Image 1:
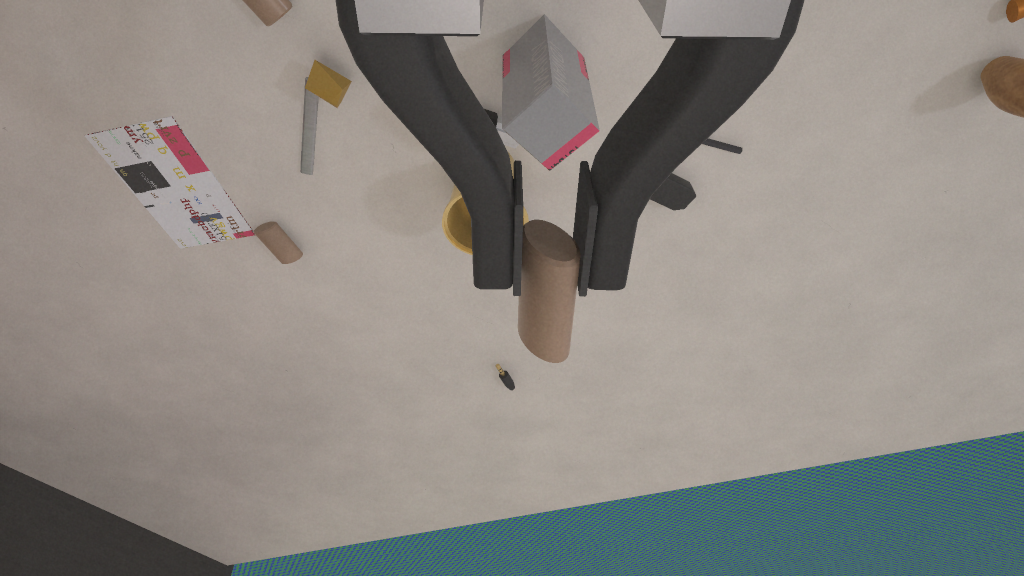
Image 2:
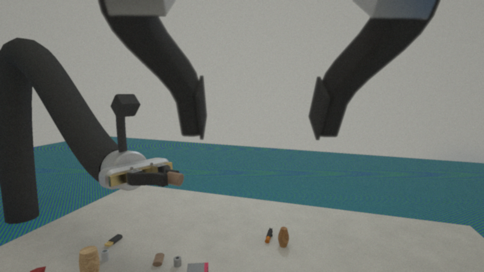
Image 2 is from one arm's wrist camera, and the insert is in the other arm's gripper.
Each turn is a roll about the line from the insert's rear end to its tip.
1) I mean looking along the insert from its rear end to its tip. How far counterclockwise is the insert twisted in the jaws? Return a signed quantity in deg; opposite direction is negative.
+27
